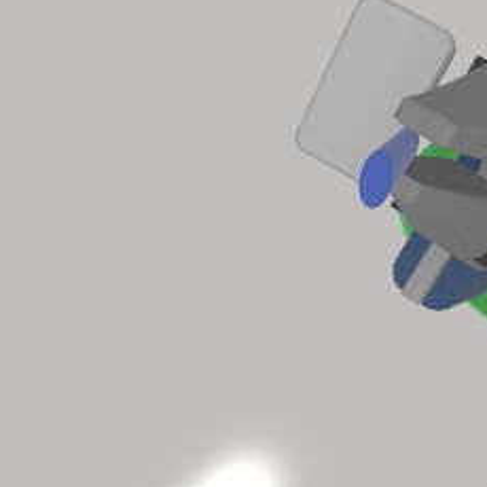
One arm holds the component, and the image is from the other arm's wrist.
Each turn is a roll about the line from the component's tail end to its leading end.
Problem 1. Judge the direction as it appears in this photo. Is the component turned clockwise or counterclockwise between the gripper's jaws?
counterclockwise
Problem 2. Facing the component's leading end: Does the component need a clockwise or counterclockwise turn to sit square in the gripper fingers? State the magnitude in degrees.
20° clockwise
